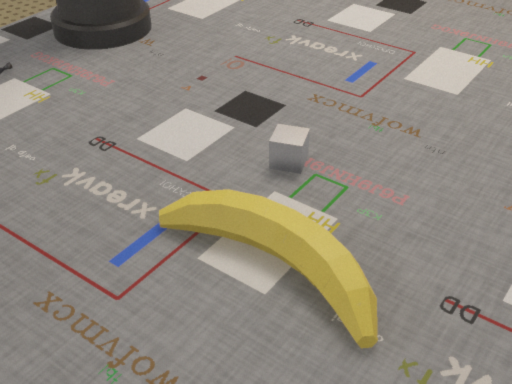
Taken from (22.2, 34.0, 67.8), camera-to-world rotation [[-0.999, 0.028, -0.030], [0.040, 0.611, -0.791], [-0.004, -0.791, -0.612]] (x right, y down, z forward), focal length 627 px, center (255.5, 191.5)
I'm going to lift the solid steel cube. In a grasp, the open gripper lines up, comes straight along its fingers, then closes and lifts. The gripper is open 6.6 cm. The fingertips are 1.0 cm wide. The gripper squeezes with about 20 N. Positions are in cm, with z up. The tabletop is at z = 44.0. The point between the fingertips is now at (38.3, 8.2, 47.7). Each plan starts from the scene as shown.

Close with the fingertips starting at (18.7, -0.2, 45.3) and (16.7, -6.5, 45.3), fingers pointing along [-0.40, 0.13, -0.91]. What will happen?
A finger hits the solid steel cube on the way in.

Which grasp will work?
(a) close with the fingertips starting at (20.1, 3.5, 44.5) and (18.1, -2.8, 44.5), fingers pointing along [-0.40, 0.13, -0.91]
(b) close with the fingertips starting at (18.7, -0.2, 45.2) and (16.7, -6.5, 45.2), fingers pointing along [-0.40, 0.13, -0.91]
(a)

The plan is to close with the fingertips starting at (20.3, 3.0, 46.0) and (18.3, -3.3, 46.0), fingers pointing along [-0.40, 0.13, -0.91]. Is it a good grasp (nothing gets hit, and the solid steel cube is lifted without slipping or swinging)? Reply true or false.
true
